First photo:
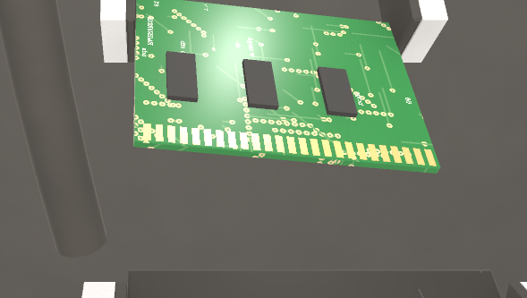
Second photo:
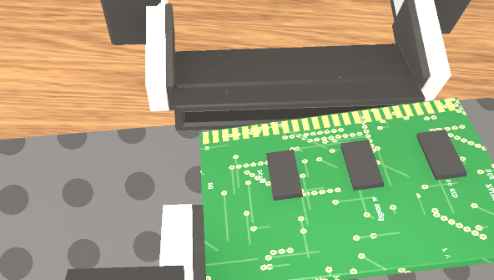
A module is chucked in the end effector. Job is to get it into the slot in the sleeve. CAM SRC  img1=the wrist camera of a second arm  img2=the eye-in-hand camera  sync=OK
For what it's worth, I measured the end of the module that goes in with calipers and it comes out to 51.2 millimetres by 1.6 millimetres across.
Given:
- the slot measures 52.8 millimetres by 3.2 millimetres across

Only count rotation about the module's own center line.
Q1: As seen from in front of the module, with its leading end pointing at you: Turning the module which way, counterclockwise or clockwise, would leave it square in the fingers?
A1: Counterclockwise
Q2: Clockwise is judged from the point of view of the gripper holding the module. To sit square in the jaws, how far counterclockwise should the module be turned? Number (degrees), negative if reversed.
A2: -8
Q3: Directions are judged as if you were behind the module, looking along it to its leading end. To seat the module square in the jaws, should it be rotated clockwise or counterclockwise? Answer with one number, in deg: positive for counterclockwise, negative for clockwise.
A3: -8
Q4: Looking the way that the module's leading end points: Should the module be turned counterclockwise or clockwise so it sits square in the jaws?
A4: Clockwise
